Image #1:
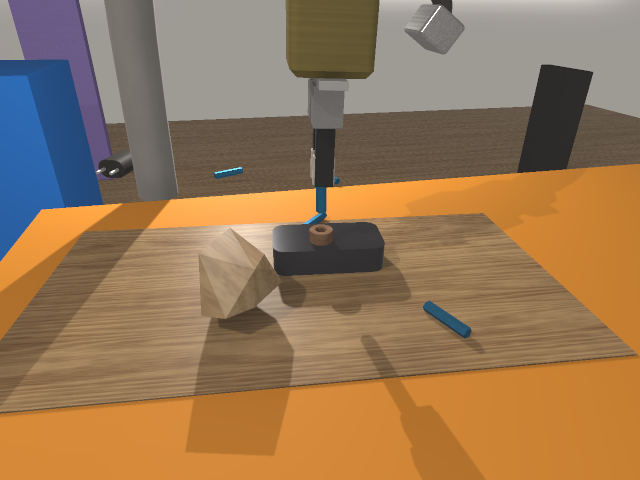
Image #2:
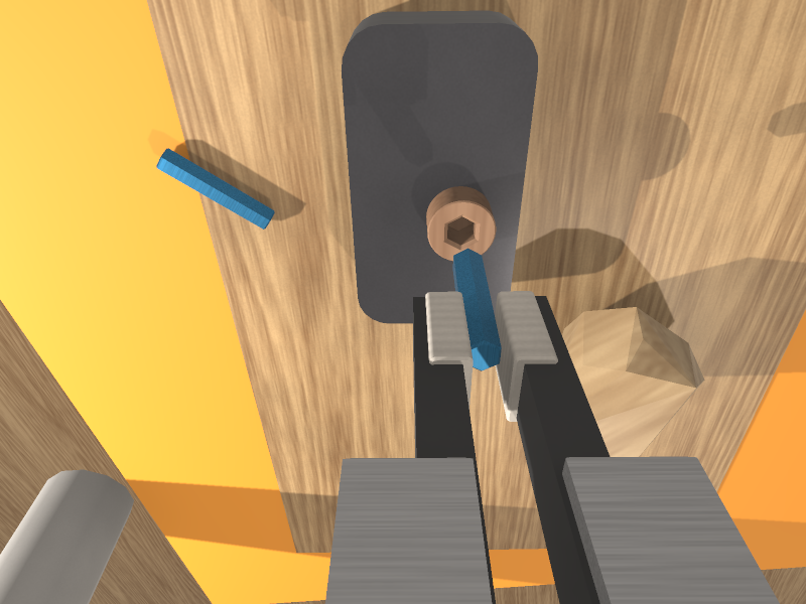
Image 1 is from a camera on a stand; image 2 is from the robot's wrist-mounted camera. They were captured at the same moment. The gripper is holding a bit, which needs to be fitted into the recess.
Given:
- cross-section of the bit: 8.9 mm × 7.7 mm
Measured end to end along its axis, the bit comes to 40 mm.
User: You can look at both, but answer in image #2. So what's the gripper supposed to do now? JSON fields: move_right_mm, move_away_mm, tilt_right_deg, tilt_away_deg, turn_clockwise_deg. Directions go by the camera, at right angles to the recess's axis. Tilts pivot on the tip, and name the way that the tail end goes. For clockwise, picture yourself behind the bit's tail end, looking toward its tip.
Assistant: {"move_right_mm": 0.0, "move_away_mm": 0.0, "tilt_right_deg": 0, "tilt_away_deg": 0, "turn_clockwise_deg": 0}
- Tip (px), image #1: (321, 211)
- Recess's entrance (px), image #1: (321, 229)
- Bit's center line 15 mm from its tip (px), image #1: (321, 195)
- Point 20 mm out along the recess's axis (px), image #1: (321, 208)
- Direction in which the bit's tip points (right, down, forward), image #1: [-0.01, 0.89, 0.47]
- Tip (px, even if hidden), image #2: (466, 261)
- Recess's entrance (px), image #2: (461, 232)
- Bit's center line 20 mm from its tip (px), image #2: (473, 303)
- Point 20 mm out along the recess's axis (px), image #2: (468, 267)
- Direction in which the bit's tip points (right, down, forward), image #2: [0.01, -0.58, 0.81]
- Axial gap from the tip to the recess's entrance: 16.6 mm
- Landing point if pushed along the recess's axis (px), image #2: (461, 232)
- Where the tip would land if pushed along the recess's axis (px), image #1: (321, 229)
